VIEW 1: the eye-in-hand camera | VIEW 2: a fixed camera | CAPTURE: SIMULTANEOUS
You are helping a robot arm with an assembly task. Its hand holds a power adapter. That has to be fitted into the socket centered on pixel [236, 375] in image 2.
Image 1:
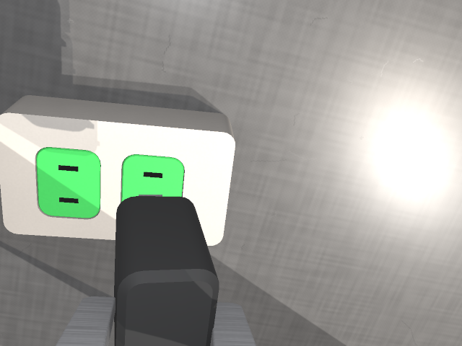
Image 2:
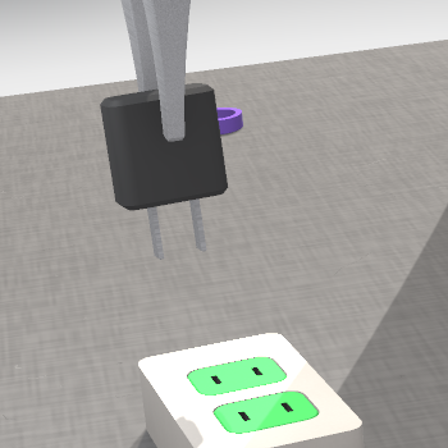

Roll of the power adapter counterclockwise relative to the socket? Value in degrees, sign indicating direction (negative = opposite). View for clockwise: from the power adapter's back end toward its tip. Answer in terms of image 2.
0
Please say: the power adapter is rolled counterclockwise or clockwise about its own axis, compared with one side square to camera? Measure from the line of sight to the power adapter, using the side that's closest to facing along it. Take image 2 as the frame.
counterclockwise
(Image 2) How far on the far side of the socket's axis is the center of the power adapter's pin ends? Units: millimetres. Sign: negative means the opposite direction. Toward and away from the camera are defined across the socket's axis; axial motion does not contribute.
-1
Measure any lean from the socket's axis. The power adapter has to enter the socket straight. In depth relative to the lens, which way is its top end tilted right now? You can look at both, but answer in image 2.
Away from the lens
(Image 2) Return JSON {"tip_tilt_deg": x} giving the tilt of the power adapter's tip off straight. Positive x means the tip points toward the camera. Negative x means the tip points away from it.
{"tip_tilt_deg": 8}
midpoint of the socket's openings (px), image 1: [152, 190]
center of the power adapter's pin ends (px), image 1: [148, 216]
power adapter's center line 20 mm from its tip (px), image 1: [154, 258]
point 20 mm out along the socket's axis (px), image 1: [147, 218]
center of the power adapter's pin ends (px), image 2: [180, 254]
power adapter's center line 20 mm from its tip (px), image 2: [170, 186]
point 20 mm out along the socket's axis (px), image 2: [230, 313]
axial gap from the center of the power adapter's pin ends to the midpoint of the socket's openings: 40 mm
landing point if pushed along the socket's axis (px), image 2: [195, 382]
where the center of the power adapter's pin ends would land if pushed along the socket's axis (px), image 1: [158, 159]
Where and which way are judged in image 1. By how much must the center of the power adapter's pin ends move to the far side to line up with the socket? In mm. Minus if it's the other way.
12
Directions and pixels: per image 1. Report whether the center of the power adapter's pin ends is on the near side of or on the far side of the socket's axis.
near side
